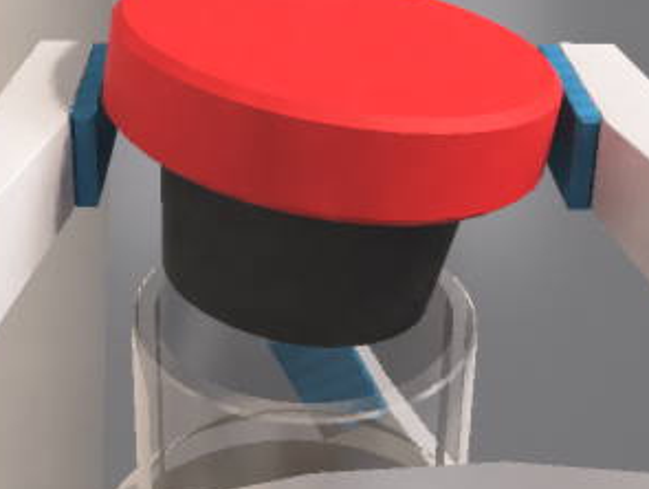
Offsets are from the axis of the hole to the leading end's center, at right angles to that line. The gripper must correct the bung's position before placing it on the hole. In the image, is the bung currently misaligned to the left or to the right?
To the left
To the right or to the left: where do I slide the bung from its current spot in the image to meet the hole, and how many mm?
To the right, 0.9 mm
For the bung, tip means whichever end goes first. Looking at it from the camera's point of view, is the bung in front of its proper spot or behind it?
front
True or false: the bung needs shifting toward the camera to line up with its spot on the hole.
False
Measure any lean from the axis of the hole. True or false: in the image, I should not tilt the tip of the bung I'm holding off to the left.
True
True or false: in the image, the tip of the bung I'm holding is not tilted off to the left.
False
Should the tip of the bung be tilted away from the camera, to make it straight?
Yes
